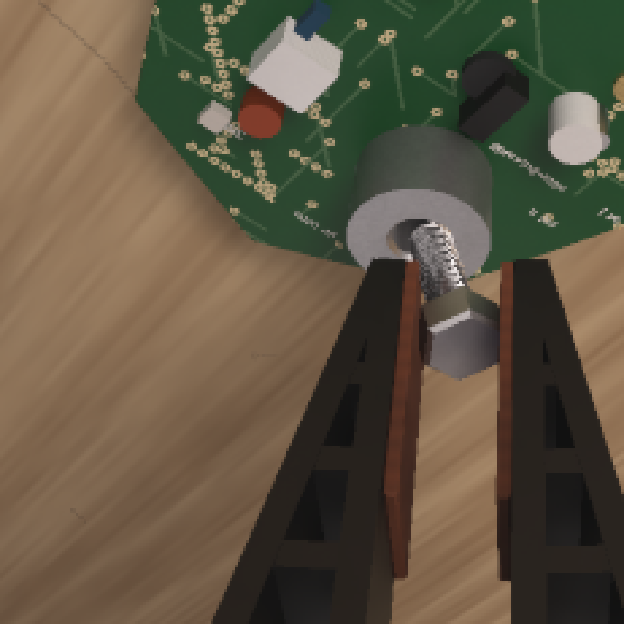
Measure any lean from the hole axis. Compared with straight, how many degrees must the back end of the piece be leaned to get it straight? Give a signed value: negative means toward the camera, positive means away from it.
+12°
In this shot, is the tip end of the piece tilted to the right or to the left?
It's tilted to the left.
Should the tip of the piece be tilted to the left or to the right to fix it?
The tip should be tilted to the right.
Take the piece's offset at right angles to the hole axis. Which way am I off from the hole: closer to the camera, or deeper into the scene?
Closer to the camera.
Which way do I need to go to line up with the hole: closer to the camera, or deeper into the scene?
Deeper into the scene.
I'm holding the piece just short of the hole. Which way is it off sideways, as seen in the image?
Right.
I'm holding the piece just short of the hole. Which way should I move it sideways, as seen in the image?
Left.
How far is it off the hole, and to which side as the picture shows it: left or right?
2 mm to the right
